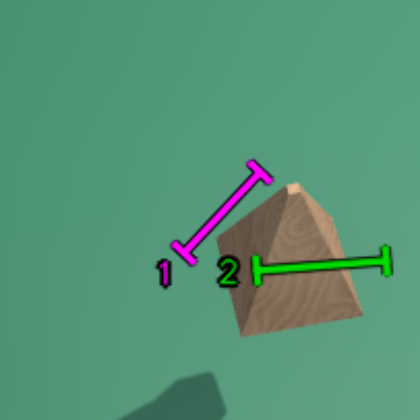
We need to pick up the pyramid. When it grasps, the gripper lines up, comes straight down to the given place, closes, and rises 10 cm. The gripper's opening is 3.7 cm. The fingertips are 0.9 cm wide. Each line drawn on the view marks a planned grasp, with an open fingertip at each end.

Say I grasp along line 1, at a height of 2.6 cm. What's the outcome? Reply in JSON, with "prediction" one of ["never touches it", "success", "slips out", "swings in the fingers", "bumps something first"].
{"prediction": "never touches it"}
